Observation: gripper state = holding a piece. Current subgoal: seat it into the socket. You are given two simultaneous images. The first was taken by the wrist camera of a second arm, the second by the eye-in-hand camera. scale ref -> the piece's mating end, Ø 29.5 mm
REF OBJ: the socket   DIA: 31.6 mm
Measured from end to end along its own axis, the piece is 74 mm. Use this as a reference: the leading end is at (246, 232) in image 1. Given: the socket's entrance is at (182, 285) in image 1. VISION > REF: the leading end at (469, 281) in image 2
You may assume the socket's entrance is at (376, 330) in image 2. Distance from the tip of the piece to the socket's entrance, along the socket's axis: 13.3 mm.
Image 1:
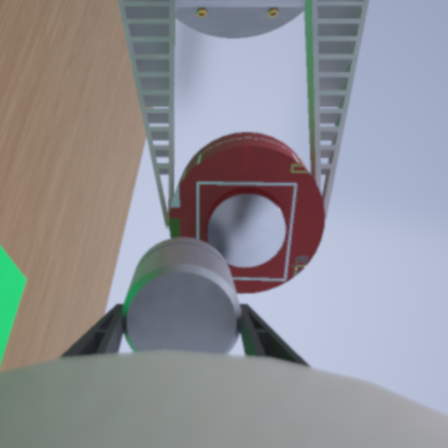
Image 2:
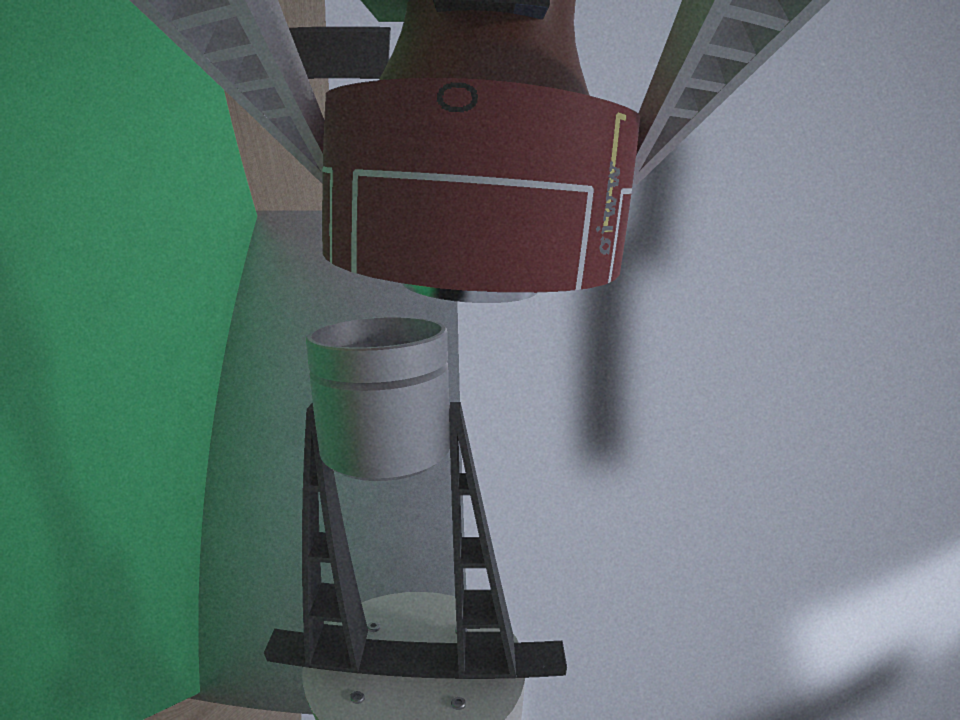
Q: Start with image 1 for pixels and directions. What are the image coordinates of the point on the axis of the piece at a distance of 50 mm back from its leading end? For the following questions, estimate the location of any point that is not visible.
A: (242, 193)
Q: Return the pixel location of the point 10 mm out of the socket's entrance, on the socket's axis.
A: (182, 276)
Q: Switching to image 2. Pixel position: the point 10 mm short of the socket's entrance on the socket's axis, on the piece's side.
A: (374, 289)
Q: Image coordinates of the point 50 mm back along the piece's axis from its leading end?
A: (489, 30)
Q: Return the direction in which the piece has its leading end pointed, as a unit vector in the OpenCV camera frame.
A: [-0.07, 0.91, 0.41]
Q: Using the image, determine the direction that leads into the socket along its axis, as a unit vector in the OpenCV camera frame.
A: [0.01, 0.96, 0.28]
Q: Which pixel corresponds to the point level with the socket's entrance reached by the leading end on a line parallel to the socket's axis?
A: (470, 346)
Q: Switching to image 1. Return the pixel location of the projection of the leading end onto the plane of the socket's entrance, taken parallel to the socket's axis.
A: (251, 241)
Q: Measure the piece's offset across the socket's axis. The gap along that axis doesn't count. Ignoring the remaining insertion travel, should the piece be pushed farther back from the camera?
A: Yes.
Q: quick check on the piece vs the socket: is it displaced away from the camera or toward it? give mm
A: toward the camera, 10.2 mm
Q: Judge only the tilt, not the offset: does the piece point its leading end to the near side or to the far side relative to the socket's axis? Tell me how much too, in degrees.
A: Far side, 7 deg
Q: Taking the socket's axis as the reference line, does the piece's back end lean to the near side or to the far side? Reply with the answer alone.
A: Near side
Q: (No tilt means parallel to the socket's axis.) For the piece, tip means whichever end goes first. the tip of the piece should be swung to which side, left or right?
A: right
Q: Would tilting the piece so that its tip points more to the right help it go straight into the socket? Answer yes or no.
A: yes
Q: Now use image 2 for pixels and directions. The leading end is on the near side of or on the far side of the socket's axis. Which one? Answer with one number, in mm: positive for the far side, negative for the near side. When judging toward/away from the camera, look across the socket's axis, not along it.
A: -18.4
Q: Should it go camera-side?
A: No.
